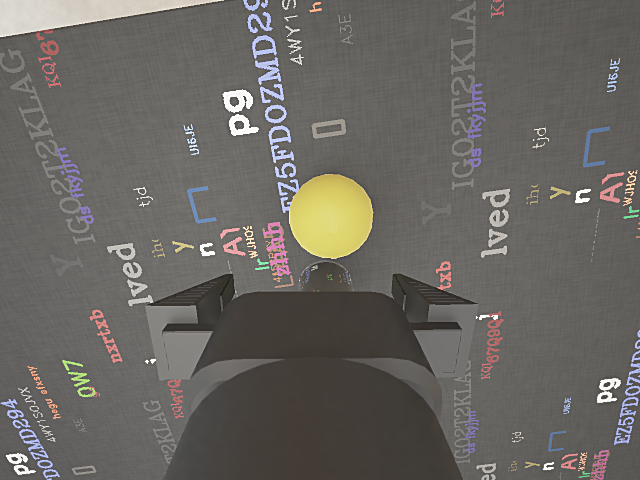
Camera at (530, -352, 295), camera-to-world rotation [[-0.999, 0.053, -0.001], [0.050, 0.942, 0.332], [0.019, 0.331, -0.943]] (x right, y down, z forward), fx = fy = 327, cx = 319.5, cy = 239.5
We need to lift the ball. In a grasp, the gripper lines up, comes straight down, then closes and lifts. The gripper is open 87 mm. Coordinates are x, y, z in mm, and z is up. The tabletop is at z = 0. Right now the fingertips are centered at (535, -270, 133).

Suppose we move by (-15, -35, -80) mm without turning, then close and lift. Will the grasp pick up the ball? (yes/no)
no

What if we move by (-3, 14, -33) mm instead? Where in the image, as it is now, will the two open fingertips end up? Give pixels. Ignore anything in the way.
(253, 280) and (385, 279)

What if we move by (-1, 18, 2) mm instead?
(239, 313) and (393, 312)
